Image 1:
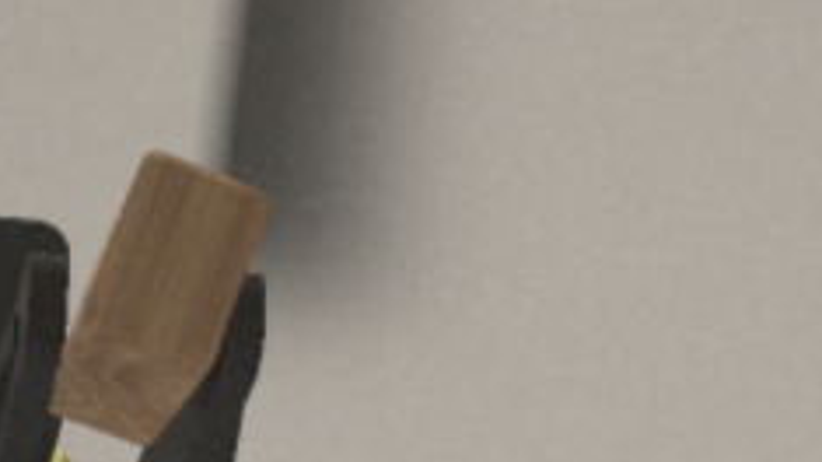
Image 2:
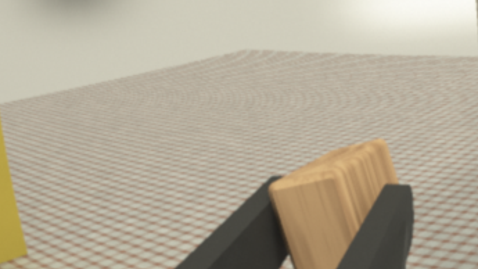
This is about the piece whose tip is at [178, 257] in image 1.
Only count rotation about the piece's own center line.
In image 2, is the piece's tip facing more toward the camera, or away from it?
Away
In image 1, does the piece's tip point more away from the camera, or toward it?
Toward
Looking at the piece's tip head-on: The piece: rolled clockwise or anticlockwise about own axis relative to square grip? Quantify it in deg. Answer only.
17 degrees clockwise
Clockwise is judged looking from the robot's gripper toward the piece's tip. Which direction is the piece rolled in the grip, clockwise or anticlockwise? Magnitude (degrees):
17 degrees anticlockwise
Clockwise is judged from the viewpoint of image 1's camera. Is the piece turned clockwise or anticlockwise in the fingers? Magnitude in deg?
17 degrees clockwise
